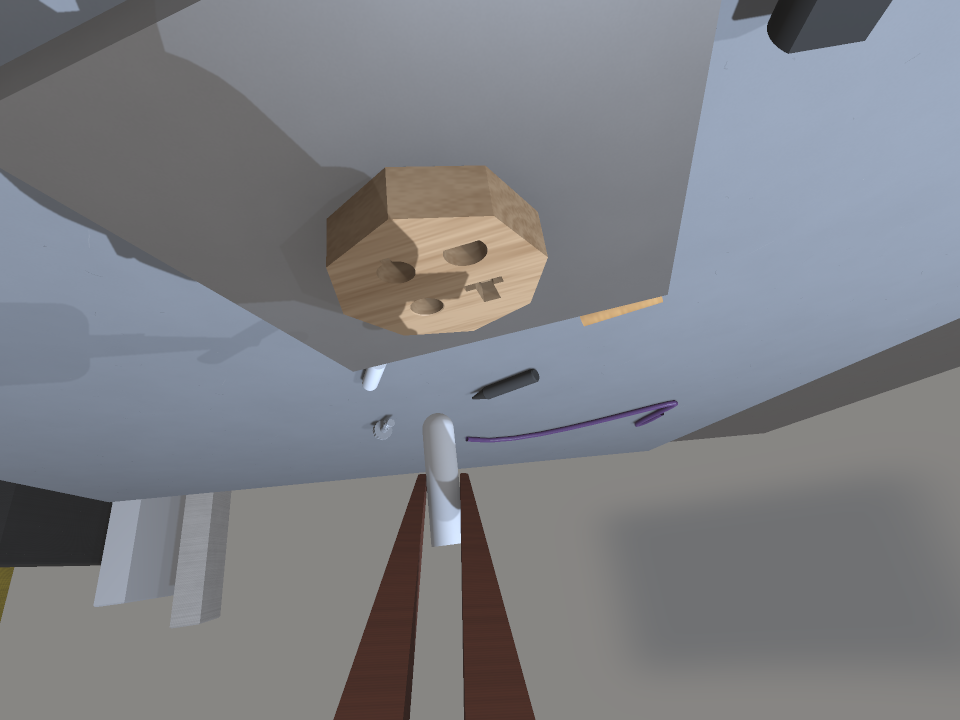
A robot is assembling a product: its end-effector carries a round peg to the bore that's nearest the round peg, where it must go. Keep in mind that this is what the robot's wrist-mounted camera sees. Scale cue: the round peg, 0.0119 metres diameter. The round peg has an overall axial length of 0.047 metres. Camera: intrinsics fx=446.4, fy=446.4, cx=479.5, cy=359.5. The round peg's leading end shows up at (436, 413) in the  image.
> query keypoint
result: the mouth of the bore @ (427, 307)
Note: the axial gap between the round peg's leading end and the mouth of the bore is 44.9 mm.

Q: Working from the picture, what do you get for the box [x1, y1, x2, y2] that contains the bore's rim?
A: [410, 298, 443, 315]
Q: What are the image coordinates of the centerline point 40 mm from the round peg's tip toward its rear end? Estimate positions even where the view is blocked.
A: (446, 522)
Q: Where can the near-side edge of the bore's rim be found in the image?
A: (426, 298)
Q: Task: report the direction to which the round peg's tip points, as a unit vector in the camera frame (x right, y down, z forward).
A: [-0.12, -0.93, 0.36]
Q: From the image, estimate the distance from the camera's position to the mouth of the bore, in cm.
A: 18.9 cm
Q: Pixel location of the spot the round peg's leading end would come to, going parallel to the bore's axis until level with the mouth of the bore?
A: (427, 312)
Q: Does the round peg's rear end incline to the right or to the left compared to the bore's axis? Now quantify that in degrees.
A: Right, 0.1°
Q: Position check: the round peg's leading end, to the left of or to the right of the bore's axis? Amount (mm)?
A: Right, 0.1 mm
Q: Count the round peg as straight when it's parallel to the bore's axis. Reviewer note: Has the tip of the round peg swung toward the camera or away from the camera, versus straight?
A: The tip has swung 1.7° toward the camera.
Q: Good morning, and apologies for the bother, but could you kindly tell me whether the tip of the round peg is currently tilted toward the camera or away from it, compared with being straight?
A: Toward
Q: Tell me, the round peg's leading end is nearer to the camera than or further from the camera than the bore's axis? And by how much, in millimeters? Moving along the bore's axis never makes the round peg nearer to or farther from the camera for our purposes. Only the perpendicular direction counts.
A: Further, 4.6 mm
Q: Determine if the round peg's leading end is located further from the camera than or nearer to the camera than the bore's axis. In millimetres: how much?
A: Further, 4.6 mm
